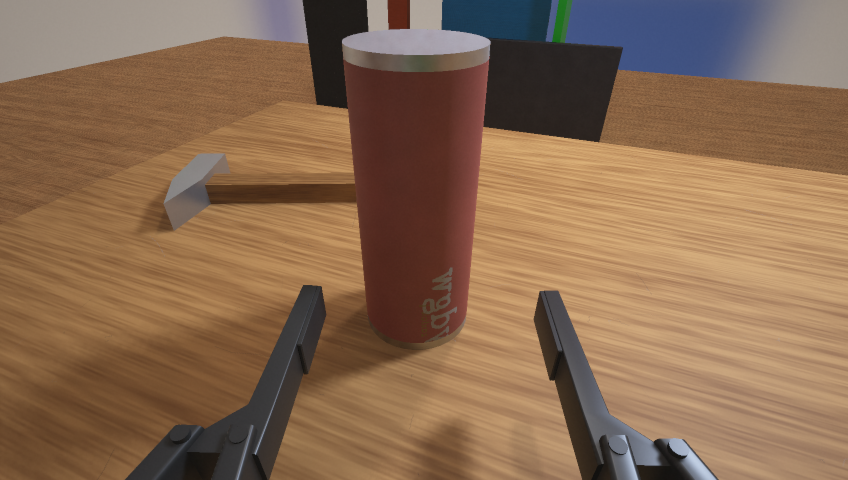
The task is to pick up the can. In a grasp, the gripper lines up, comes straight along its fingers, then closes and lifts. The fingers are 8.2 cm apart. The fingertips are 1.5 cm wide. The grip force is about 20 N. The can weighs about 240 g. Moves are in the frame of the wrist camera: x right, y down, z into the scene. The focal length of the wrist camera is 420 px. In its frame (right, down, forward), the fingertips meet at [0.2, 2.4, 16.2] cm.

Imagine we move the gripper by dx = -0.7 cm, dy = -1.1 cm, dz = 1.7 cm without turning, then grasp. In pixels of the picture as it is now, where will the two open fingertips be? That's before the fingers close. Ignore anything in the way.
[316, 268] and [508, 272]

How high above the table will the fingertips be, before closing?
4.8 cm

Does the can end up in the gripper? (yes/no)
no
